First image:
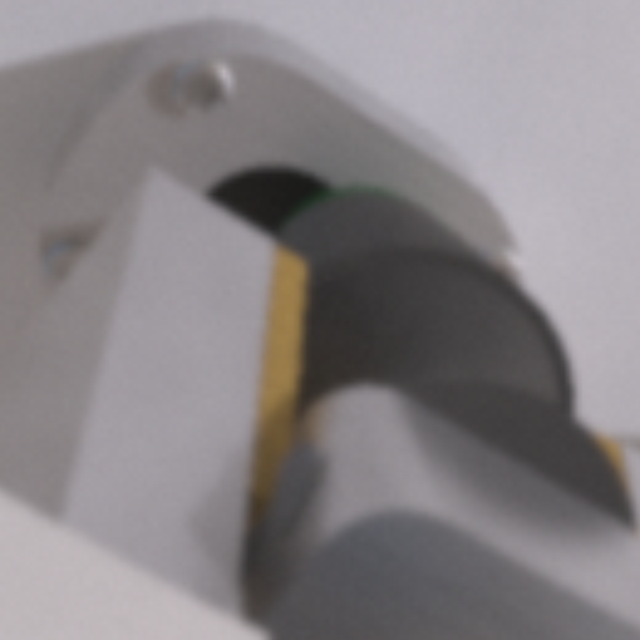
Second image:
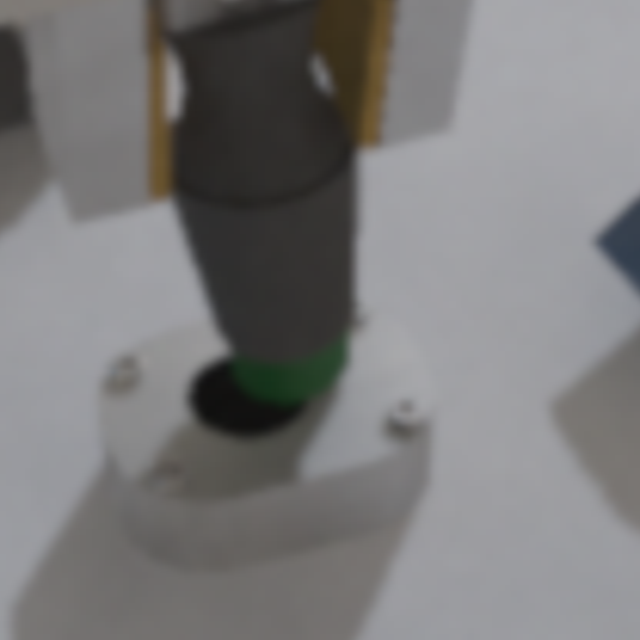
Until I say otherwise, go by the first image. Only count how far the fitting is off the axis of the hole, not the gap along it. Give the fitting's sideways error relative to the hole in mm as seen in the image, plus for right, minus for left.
+6.4 mm
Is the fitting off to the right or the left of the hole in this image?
The right
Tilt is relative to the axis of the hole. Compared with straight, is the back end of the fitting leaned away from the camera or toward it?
Toward the camera
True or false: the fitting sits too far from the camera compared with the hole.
True
